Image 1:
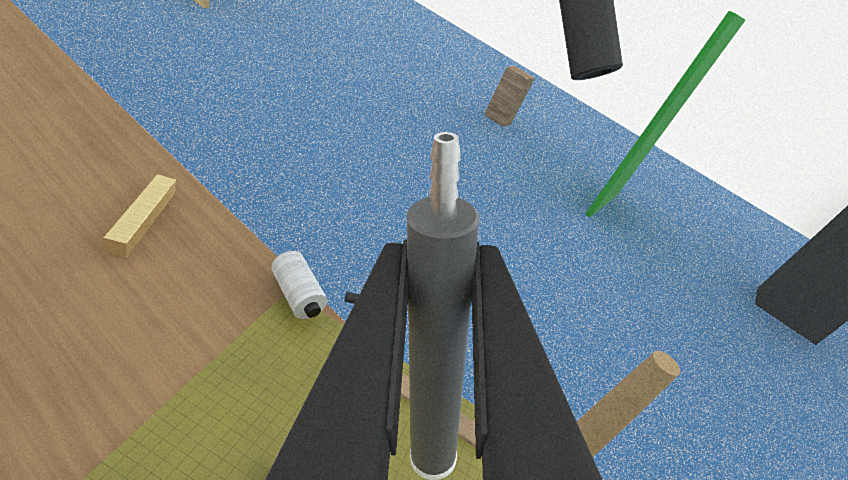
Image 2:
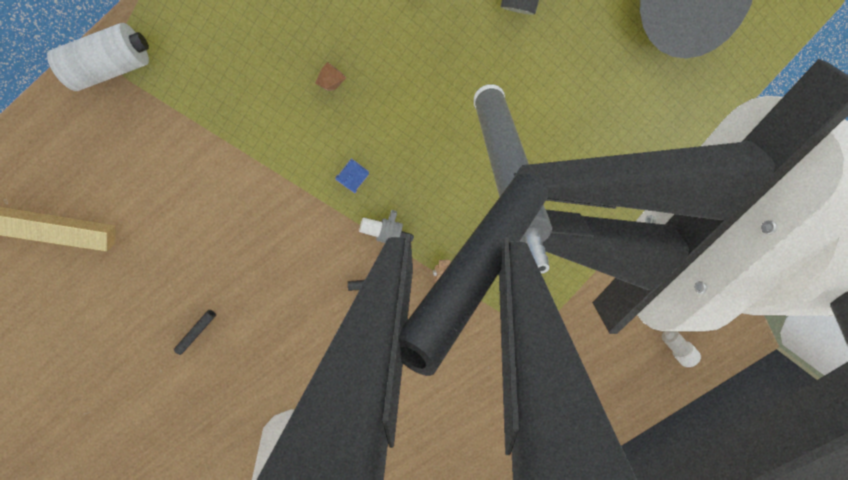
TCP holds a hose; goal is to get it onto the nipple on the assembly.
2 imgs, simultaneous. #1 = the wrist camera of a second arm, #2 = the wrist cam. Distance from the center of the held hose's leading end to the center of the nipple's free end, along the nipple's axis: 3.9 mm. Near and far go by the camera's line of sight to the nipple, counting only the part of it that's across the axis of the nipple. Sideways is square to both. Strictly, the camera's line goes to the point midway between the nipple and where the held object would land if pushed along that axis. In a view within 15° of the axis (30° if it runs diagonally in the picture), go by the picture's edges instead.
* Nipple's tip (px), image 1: (446, 137)
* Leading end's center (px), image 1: (596, 73)
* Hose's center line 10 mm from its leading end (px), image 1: (588, 17)
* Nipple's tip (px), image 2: (542, 268)
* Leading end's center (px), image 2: (529, 189)
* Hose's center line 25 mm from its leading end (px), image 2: (481, 258)
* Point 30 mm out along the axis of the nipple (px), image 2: (571, 361)
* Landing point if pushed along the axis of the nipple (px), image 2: (526, 178)
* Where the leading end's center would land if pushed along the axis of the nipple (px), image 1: (591, 94)

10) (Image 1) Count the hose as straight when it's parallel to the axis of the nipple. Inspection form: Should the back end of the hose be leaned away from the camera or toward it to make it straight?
The back end should be leaned 30° toward the camera.

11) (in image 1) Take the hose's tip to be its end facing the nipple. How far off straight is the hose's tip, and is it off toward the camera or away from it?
30°, toward the camera

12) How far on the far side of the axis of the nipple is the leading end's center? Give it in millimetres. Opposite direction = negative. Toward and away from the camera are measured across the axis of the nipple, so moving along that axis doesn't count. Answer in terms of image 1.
23.8

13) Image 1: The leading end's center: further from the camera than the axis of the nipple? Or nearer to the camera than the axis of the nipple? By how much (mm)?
23.8 mm further

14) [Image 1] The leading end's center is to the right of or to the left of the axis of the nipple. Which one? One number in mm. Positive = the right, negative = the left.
23.3

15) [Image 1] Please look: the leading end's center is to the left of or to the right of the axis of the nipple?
Right

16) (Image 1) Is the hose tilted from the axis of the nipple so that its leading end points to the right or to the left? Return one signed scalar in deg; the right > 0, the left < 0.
18

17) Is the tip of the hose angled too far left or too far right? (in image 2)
Too far right

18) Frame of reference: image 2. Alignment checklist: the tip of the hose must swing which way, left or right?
left
